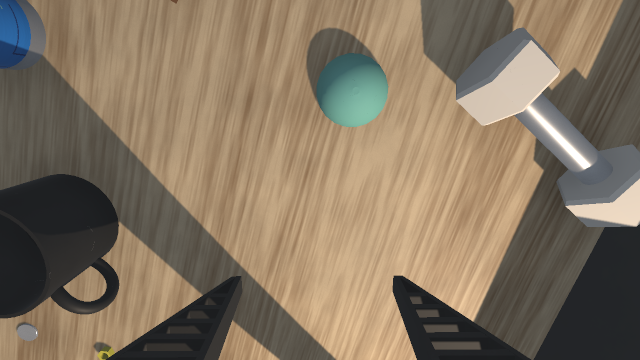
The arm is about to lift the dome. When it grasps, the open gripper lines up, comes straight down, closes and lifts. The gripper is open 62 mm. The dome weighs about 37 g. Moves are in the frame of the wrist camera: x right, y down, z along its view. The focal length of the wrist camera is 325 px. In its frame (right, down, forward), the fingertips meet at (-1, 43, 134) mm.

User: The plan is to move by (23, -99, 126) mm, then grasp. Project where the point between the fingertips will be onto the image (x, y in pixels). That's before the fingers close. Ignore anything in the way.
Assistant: (347, 109)

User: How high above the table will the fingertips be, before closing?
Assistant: 29 mm

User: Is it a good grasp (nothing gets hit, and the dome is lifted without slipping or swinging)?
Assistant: No

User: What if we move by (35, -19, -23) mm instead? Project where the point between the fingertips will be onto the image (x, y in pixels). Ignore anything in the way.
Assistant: (418, 248)

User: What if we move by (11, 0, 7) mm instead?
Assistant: (342, 278)

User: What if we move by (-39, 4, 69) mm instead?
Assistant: (255, 254)

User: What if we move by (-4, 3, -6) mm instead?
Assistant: (306, 297)

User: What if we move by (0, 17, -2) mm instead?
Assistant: (318, 326)

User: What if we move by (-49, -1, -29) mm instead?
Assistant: (162, 308)

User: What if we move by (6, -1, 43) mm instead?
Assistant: (329, 256)
